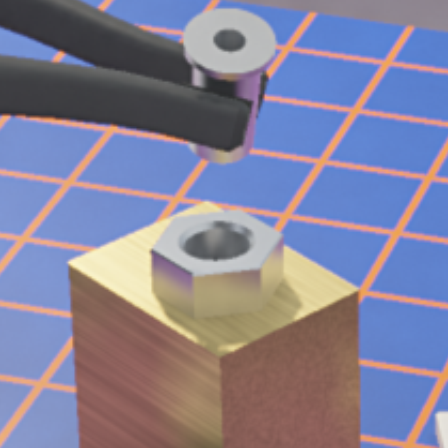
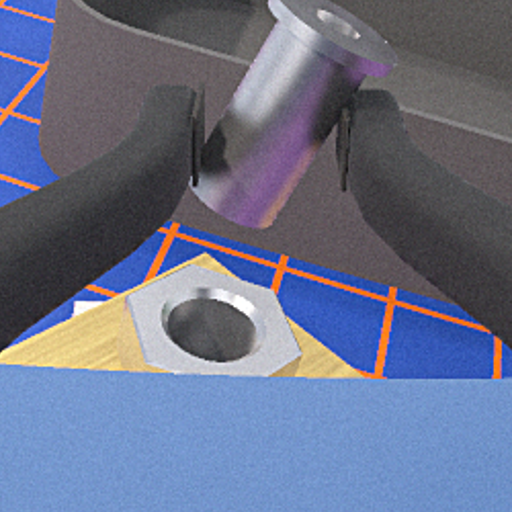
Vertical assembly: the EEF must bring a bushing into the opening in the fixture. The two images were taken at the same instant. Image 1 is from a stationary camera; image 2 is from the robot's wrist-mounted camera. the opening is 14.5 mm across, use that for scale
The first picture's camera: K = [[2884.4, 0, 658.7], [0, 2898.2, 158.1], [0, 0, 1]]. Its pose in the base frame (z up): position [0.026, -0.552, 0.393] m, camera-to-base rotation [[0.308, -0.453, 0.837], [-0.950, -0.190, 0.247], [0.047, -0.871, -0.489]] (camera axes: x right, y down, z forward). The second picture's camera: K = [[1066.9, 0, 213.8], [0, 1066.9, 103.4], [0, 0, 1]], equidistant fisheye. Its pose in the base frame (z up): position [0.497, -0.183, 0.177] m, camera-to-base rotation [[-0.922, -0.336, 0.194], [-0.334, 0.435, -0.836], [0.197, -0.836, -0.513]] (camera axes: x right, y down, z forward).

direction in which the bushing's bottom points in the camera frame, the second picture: [-0.47, 0.81, 0.36]
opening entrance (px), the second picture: (213, 323)
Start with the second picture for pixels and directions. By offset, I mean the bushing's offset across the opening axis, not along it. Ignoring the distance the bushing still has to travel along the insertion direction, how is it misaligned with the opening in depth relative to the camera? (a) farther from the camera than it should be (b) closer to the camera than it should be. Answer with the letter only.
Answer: a
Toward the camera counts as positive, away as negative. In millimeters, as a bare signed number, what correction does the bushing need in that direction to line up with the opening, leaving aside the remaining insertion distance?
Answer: 0.8
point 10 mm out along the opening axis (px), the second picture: (227, 276)
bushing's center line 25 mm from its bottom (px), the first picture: (228, 57)
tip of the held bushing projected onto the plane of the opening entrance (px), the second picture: (199, 316)
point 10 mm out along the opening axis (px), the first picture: (215, 201)
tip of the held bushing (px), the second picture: (231, 196)
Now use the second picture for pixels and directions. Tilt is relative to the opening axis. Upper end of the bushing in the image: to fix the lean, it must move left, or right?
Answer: left
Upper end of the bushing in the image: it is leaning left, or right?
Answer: right
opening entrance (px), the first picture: (216, 240)
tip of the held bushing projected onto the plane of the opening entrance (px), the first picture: (223, 235)
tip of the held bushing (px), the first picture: (220, 139)
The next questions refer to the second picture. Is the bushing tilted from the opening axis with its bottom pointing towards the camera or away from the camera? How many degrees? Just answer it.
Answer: towards, 9.9 degrees
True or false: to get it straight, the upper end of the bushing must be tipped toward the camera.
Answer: True
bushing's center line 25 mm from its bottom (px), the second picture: (318, 53)
